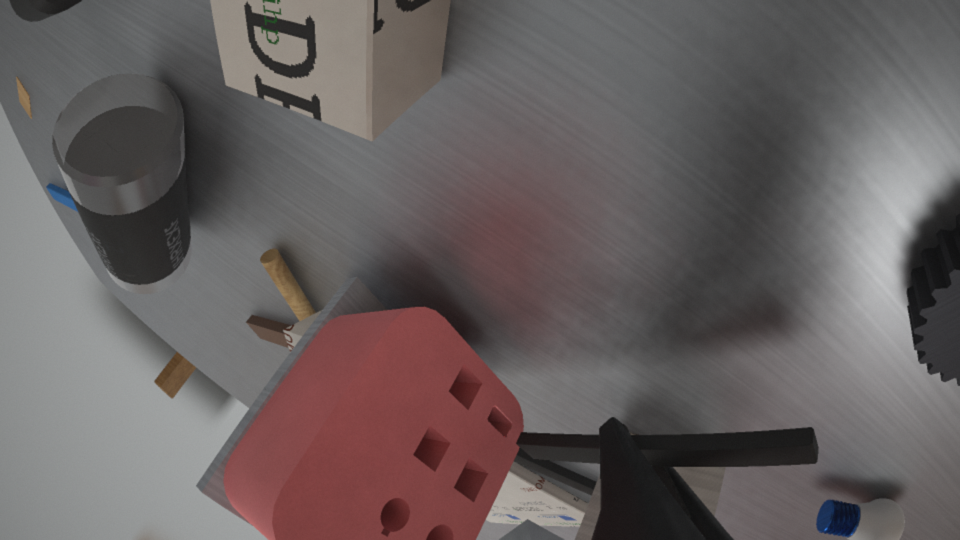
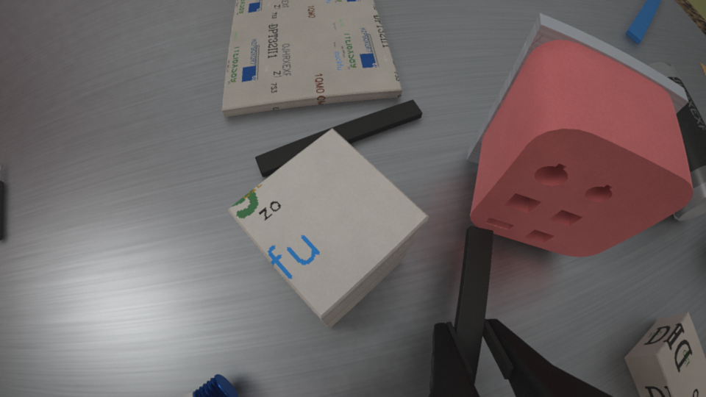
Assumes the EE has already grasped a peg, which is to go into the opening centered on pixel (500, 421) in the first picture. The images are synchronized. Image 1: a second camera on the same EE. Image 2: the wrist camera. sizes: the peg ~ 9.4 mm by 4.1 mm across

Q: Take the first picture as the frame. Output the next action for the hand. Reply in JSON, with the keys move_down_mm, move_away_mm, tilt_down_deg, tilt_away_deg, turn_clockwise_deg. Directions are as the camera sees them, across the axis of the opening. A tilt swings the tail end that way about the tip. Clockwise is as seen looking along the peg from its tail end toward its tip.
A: {"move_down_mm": -6.0, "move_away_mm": -6.2, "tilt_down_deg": 2, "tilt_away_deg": 5, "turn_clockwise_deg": 0}

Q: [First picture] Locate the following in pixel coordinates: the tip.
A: [526, 445]

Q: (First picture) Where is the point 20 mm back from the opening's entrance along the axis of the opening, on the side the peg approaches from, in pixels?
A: [557, 427]

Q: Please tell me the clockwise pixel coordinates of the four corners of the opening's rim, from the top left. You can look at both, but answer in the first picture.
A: [494, 405], [512, 423], [506, 438], [487, 419]

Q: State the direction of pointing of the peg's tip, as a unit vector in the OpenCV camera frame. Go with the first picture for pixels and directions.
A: [-0.67, 0.20, 0.72]

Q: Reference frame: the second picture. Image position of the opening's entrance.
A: [499, 224]

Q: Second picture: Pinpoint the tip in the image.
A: [479, 229]

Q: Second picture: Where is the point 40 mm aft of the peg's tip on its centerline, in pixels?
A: [466, 341]

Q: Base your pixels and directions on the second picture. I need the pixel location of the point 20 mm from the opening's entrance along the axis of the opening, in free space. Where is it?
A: [491, 274]

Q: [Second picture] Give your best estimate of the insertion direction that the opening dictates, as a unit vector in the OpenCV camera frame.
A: [0.31, -0.87, 0.40]

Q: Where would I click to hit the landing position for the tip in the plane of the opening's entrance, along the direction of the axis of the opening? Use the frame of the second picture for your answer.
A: [482, 215]

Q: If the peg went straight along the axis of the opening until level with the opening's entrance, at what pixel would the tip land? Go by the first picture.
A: [511, 443]

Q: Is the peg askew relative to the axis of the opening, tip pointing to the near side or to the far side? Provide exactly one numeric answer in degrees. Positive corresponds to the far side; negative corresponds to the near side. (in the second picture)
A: -2

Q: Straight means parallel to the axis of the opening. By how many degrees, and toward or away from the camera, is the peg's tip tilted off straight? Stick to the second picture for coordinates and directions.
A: 2 degrees, toward the camera.

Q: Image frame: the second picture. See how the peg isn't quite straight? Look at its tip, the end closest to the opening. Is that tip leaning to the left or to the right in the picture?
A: Left
